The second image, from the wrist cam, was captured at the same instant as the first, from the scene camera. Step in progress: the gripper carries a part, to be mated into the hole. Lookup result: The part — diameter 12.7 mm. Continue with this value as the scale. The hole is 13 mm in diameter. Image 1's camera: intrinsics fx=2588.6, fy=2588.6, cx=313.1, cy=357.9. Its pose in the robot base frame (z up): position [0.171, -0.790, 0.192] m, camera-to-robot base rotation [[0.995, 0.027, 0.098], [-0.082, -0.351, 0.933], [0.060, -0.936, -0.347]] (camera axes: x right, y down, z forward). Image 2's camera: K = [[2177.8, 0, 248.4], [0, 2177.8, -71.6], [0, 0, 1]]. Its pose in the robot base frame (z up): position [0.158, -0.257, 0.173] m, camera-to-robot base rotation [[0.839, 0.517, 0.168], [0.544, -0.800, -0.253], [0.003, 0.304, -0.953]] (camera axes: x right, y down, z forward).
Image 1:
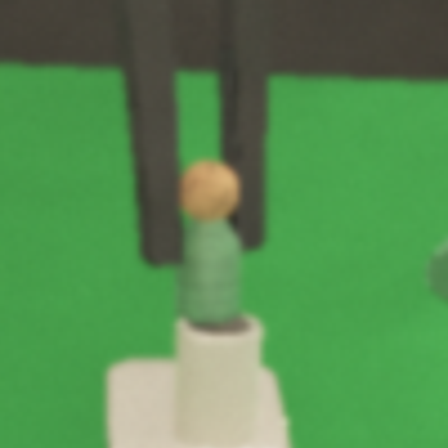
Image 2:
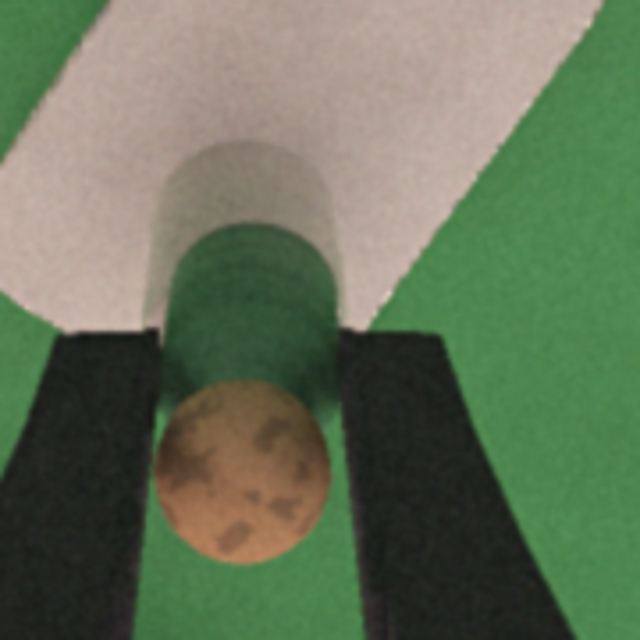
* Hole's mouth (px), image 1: x=219, y=324
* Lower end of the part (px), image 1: x=206, y=314
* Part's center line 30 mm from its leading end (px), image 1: x=208, y=164
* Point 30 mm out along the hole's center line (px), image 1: x=227, y=173
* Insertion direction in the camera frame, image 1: [-0.06, 0.94, 0.35]
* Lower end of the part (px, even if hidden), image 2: x=253, y=297
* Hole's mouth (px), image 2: x=245, y=356
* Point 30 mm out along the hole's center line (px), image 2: x=246, y=591
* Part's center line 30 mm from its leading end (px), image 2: x=239, y=516
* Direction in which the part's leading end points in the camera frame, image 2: [0.03, -0.29, 0.96]
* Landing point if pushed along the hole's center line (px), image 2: x=253, y=294
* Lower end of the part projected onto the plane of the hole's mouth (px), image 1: x=206, y=315
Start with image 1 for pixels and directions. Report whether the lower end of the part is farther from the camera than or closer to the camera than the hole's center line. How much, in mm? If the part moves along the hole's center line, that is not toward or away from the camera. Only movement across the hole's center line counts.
Farther, 4.5 mm
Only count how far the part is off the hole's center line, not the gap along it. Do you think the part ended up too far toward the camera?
No
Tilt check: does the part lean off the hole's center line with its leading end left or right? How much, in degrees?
Right, 2°
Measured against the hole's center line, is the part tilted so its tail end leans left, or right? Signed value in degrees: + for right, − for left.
-2
